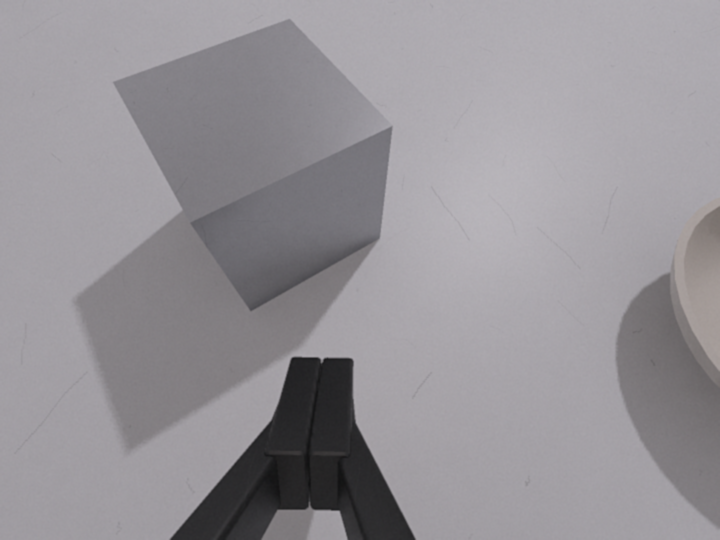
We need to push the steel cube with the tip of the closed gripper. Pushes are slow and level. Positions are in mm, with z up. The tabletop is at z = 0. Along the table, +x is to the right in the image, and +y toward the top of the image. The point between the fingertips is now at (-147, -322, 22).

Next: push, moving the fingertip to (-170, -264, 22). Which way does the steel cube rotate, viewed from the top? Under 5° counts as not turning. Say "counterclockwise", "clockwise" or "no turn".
clockwise
